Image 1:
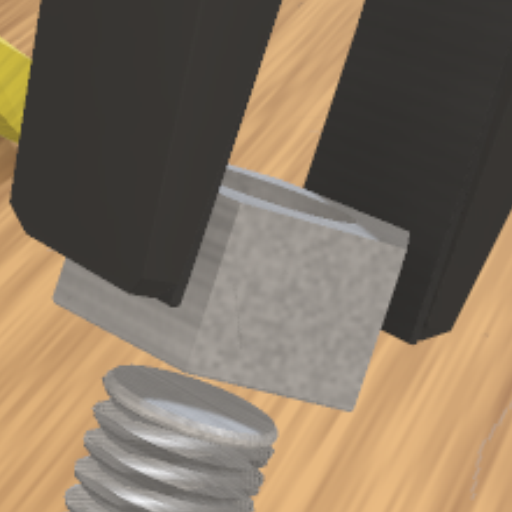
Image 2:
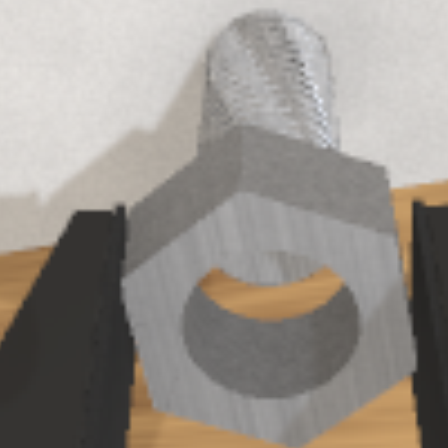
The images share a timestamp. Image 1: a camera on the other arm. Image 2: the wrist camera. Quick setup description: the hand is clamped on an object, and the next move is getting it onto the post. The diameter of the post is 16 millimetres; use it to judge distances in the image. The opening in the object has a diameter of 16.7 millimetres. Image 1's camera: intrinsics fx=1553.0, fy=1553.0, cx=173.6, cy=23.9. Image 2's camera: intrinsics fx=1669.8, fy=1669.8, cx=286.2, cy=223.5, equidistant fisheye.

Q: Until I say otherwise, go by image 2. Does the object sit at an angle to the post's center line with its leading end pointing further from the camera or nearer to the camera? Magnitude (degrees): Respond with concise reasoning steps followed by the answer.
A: If it were straight, the object would be seen about 31° from end-on
It's seen about 31° from end-on
Its tail end leans 31 - 31 = 0°
Final answer: 0 deg

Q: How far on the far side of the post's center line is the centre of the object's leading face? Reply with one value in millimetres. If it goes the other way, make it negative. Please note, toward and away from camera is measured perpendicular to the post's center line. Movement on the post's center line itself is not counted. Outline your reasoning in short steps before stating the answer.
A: Image 2: leading end at (270, 250), post at (270, 225)
Image 1: leading end at (212, 342), post at (193, 398)
Let g be the gap along the axis, d the offset away from image 2's camera, and s the offset to the right in image 2
s ≈ 0.0 mm
In image 2 it looks 2.5 mm out along the axis: 0.51 g + 0.86 d = 2.5
In image 1 it looks 4.9 mm out along the axis: 0.97 g - 0.16 d + 0.16 s = 4.9
Solving: g = 5.0 mm, d = -0.1 mm
Final answer: -0.1

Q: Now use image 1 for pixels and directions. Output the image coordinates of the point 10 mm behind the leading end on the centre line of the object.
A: (249, 229)

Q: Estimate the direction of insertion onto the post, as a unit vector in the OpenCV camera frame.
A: [-0.31, 0.95, 0.01]

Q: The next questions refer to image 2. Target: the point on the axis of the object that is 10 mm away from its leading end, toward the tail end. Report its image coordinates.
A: (270, 305)

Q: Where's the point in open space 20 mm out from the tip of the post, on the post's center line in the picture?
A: (271, 335)

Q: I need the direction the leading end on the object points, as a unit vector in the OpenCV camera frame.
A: [-0.01, -0.51, 0.86]

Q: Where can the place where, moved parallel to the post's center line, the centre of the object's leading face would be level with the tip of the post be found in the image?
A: (270, 225)

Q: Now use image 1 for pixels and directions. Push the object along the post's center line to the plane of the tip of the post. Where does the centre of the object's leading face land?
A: (193, 398)
